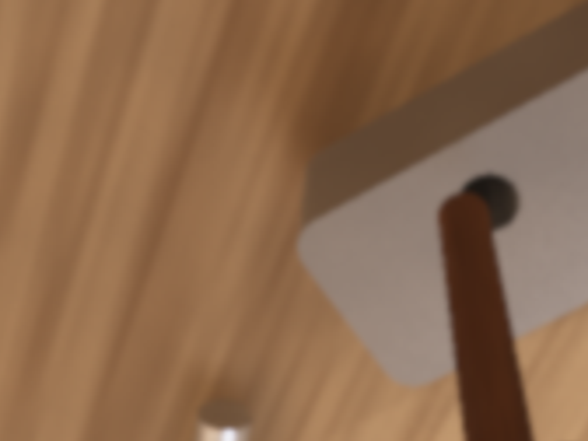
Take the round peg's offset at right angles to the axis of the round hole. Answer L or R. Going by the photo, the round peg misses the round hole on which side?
L

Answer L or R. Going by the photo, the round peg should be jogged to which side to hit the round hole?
R

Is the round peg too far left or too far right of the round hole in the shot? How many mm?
Left, 3.5 mm

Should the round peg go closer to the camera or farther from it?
Farther

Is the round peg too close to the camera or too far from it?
Too close

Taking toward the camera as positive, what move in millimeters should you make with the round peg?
-3.3 mm
